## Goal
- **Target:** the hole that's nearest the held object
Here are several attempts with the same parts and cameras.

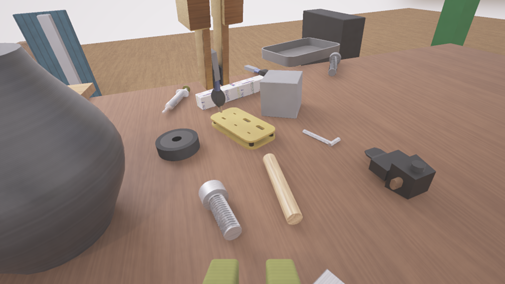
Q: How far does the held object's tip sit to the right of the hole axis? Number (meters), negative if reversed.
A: -0.0025
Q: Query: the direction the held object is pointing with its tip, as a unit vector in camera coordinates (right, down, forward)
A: [0.02, 0.69, 0.73]
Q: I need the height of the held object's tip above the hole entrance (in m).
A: 0.0090 m

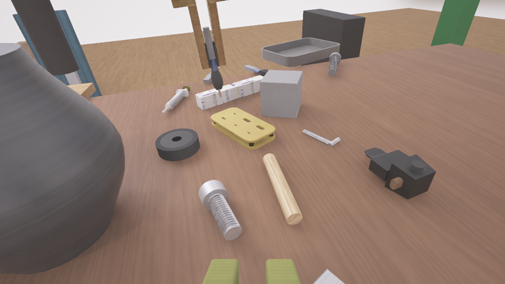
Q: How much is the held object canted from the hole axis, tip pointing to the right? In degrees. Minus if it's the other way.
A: 4
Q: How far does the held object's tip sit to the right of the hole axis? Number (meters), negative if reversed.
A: -0.0002
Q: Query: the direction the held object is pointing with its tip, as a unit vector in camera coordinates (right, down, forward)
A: [0.13, 0.82, 0.55]
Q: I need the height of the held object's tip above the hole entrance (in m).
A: 0.0236 m
